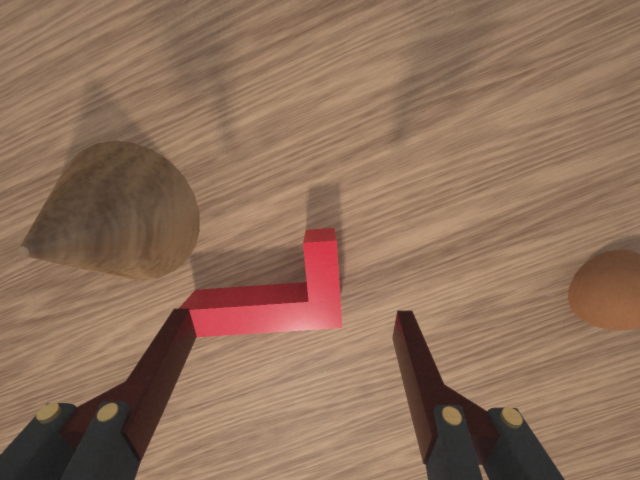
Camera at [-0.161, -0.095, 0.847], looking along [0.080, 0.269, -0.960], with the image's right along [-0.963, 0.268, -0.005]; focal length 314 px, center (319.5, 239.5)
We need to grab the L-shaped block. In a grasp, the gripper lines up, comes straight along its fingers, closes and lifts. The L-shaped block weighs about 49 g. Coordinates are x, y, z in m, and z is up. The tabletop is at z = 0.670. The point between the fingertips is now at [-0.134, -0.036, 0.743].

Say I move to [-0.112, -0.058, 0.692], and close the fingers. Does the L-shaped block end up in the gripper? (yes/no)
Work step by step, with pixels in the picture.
Open fingertips: [176, 245] and [322, 246]
Their height above the table: 0.022 m
Way in: a finger hits the L-shaped block at [332, 265].
Answer: no

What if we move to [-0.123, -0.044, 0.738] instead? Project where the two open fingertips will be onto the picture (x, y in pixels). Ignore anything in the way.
[163, 305] and [359, 307]

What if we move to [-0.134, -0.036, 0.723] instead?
[211, 298] and [384, 300]

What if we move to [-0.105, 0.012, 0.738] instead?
[176, 428] and [349, 430]

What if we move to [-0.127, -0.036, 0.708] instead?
[208, 288] and [364, 289]
